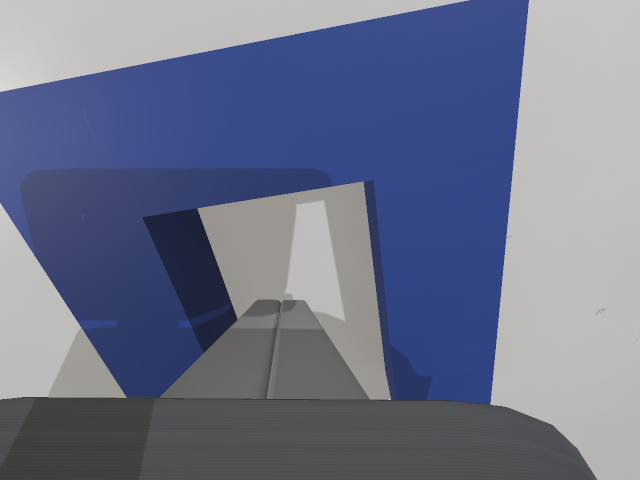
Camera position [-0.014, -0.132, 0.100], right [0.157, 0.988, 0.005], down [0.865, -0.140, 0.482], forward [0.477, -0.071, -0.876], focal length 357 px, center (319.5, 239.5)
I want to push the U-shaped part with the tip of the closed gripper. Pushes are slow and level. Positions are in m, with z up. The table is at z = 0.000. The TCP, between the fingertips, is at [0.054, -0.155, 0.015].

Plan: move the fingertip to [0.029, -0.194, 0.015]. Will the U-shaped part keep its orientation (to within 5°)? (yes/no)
no
